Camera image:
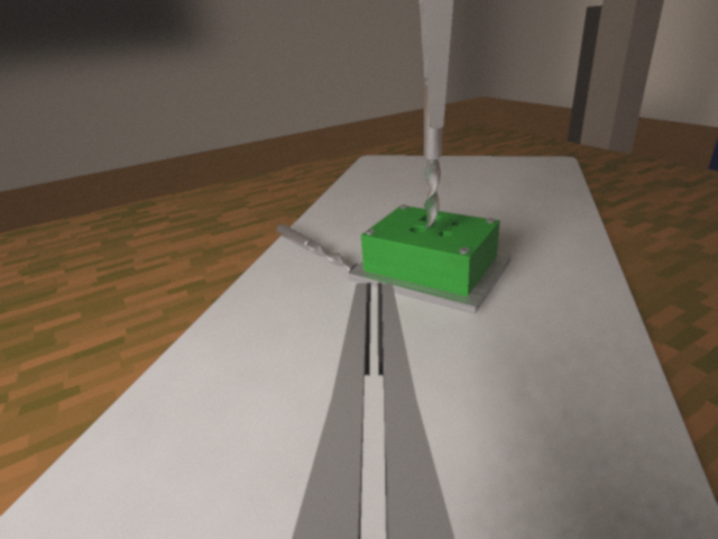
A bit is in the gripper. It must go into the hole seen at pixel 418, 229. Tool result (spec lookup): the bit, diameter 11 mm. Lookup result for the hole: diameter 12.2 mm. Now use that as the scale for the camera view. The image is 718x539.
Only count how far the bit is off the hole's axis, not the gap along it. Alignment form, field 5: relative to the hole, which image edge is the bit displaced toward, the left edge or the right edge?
Right edge

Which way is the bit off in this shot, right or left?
It's off to the right.

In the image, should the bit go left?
Yes

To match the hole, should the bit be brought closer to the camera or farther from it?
Farther

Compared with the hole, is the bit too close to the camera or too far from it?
Too close

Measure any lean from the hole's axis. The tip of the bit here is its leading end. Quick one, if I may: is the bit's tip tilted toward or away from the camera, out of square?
Away

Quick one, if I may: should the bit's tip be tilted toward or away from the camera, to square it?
Toward

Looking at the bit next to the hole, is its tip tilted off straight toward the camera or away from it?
Its tip is tilted off away from the camera.
